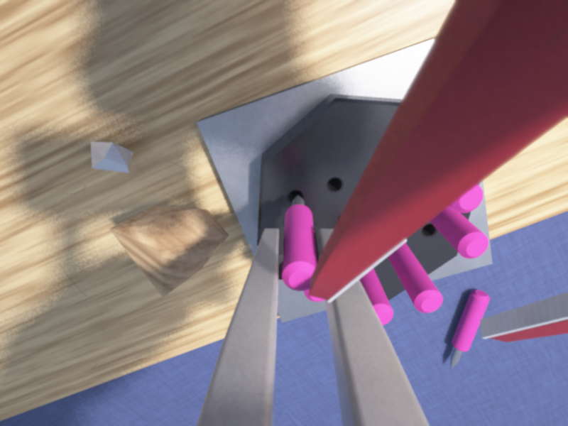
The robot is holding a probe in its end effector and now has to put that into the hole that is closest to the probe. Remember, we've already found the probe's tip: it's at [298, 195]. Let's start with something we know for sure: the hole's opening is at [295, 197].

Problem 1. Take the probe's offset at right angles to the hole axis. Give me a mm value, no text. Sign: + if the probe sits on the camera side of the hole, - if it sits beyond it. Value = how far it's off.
3.7
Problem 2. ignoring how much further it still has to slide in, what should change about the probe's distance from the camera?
make it farther
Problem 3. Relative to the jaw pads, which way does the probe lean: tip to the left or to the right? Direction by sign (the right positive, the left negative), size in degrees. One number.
1
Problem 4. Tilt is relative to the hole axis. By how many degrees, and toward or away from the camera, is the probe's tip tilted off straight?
2 degrees, toward the camera.
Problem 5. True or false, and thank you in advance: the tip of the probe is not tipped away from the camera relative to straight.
True
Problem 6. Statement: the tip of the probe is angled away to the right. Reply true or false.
true
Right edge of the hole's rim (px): [302, 196]
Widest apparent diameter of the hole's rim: 14 px
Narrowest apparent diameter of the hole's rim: 13 px
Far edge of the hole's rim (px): [296, 204]
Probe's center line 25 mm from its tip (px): [298, 221]
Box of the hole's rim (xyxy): [288, 191, 302, 204]
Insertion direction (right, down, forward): [-0.02, -0.41, 0.91]
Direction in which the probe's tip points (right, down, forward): [0.02, -0.44, 0.90]
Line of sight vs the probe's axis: 23 degrees
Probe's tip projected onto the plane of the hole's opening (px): [297, 190]
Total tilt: 3 degrees
